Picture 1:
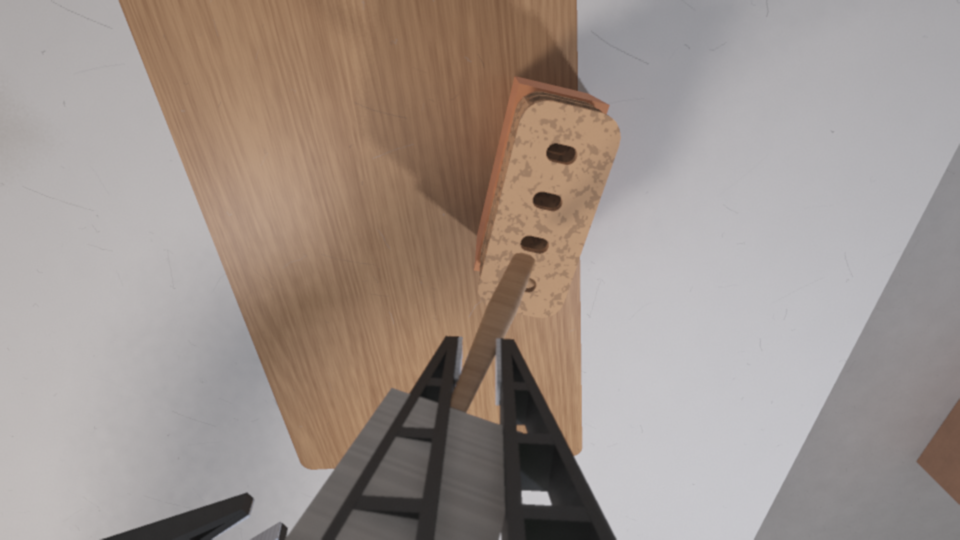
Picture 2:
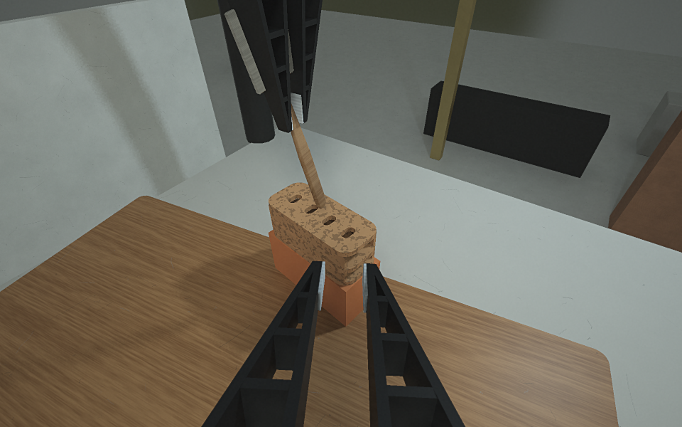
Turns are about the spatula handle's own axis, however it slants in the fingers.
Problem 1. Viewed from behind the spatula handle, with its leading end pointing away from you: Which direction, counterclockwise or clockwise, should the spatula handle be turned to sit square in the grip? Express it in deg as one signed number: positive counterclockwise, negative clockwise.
10
